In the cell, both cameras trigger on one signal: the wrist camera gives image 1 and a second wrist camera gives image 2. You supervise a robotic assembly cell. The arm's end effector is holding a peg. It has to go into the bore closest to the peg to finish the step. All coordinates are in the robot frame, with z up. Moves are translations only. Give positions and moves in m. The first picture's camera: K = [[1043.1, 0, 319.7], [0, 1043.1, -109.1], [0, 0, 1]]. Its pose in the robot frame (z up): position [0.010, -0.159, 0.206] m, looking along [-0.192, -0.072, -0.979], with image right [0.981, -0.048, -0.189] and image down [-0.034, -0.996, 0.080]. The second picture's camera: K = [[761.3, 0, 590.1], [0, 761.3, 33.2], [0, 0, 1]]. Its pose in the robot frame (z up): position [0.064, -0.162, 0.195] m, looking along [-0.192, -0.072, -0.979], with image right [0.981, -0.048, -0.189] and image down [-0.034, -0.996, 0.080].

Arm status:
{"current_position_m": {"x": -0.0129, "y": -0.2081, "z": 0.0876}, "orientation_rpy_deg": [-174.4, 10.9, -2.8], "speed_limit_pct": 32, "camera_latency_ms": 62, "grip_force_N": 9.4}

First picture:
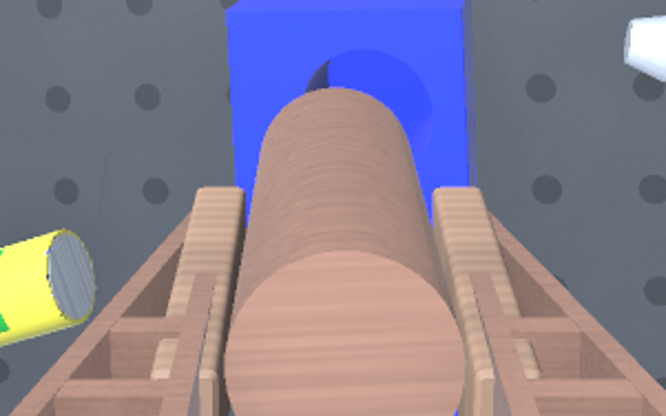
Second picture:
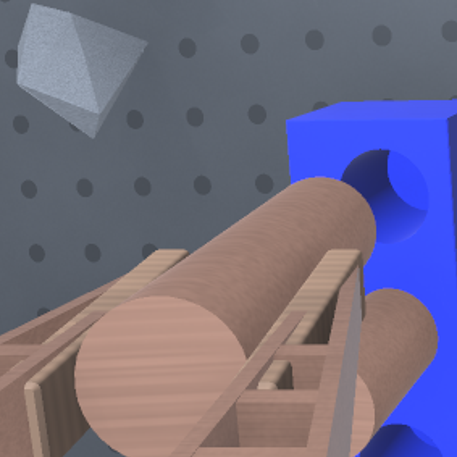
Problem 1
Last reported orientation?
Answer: [-174.4, 10.9, -2.8]
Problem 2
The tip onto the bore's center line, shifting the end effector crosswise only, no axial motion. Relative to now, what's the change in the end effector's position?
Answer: {"x": 0.0007, "y": -0.0006, "z": 0.0000}
